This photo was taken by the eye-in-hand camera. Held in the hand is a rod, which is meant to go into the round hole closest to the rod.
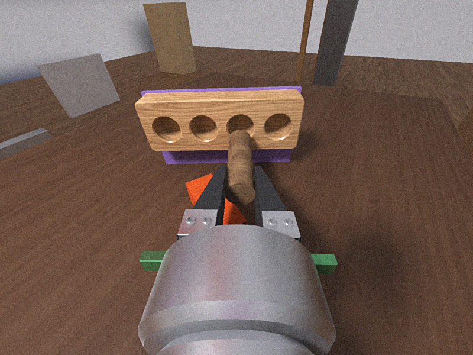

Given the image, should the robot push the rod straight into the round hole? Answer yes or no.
No. Shift the rod 0.0075 m towards the camera. Then guide it straight in.
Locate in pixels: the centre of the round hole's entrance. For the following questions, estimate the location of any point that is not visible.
(240, 128)
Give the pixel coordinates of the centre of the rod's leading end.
(240, 139)
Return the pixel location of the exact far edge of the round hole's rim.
(240, 140)
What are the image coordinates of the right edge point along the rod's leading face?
(250, 139)
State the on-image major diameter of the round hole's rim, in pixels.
27 px
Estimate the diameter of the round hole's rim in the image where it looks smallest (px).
24 px
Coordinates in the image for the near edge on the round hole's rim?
(241, 115)
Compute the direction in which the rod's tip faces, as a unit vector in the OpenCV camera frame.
[-0.01, -0.66, 0.75]
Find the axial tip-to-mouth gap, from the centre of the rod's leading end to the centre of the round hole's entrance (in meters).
0.0100 m
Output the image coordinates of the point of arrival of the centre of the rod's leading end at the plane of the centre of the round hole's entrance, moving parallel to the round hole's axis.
(240, 134)
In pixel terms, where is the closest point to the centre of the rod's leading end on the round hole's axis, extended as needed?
(240, 133)
